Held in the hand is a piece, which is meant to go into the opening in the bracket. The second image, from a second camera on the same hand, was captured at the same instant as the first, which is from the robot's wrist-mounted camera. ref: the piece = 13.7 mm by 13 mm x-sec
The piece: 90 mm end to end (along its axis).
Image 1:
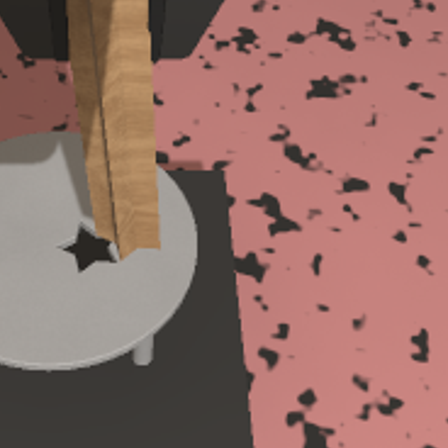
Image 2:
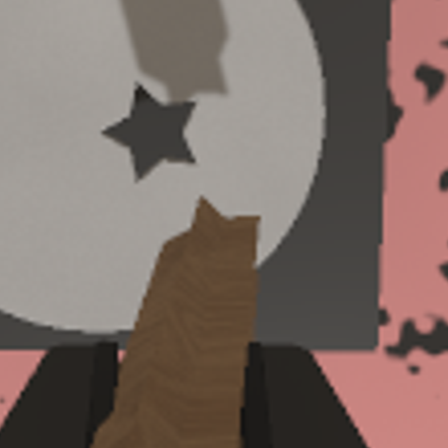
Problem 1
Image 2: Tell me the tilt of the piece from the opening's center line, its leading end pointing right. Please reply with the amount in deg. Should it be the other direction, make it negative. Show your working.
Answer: Leading end at (216, 244)
50 mm back along its center line: (189, 372)
If it were straight, that would be at (228, 370)
The difference has a component of 38.6 px left
At about 10.02 px/mm, that's 38.6 / 10.02 = 3.9 mm
Its back end leans asin(3.9 / 50) = 4° that way, so its leading end points right
Final answer: 4
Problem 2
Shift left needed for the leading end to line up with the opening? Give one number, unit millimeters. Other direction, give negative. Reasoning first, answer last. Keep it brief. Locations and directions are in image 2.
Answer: Leading end at (216, 244), opening at (153, 132)
Gap along the axis ≈ 20.8 mm
Pushed straight in, it lands at (212, 209)
Its miss has a component of 59.8 px right
Scale that way ≈ 6.79 px/mm
Offset = 59.8 / 6.79 = 8.8 mm
Final answer: 8.8
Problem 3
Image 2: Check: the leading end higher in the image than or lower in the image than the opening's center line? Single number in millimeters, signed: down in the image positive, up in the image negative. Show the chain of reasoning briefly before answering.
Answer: Leading end at (216, 244), opening at (153, 132)
Gap along the axis ≈ 20.8 mm
Pushed straight in, it lands at (212, 209)
Its miss has a component of 76.7 px down in the image
Scale that way ≈ 6.65 px/mm
Offset = 76.7 / 6.65 = 11.5 mm
Final answer: 11.5
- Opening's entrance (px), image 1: (90, 245)
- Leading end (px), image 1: (131, 233)
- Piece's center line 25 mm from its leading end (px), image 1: (123, 153)
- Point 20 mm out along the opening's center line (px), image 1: (88, 191)
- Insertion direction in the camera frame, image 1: [0.00, 0.60, 0.80]
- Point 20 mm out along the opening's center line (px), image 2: (150, 158)
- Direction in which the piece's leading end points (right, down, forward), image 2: [0.09, -0.23, 0.97]
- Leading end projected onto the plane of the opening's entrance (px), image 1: (129, 287)
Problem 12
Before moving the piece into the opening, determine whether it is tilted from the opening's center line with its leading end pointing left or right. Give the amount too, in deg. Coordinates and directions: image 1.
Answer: 4 deg right
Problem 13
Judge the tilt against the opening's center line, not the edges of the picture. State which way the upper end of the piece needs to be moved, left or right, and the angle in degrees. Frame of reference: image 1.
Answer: Right, 4 degrees
